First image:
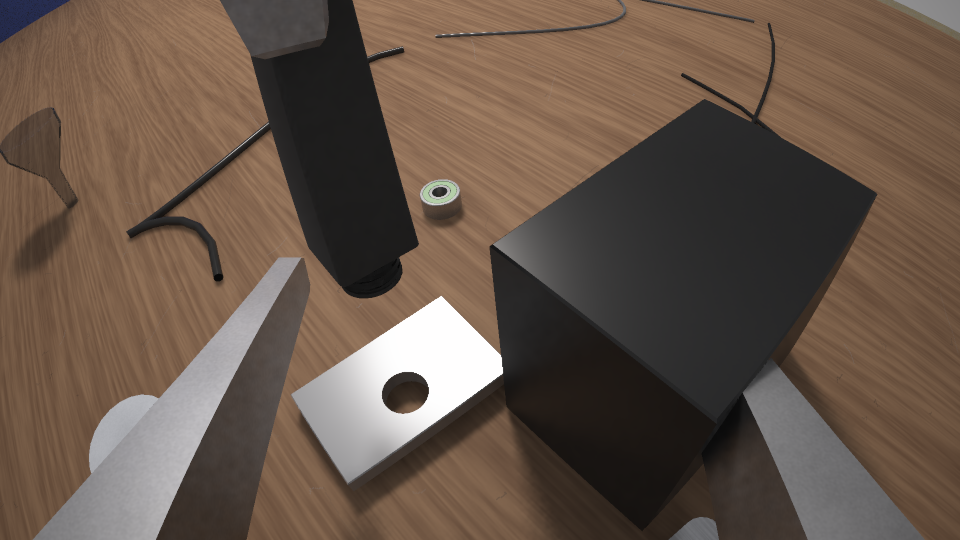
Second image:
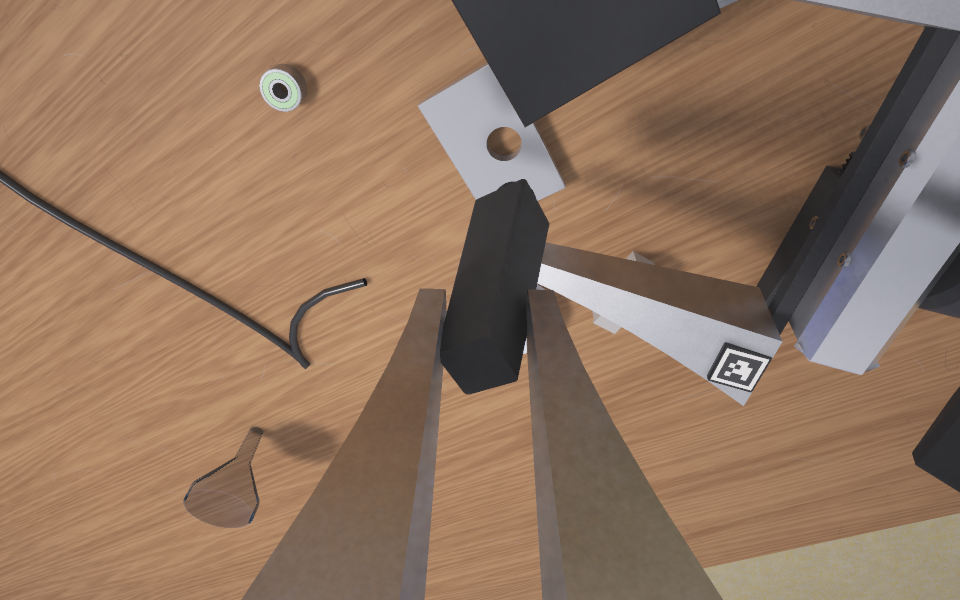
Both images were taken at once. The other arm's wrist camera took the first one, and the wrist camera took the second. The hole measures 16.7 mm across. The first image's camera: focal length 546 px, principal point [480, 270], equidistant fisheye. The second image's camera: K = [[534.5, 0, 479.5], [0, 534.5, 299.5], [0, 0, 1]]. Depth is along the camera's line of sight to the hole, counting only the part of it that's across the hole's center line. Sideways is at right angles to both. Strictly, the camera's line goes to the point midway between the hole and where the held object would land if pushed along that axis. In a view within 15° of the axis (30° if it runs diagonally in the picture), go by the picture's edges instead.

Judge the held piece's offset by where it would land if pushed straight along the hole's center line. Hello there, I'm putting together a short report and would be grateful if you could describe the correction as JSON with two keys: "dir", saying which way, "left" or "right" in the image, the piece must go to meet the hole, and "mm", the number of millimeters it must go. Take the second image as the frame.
{"dir": "left", "mm": 5}
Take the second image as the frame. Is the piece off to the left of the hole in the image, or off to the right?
It's off to the right.
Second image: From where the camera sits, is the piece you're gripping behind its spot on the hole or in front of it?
In front
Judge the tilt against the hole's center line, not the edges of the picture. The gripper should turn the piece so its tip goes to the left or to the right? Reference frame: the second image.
So the tip goes to the left.
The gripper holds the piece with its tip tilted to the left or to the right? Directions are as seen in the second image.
The tip is tilted to the right.
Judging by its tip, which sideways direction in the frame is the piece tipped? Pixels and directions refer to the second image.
Right
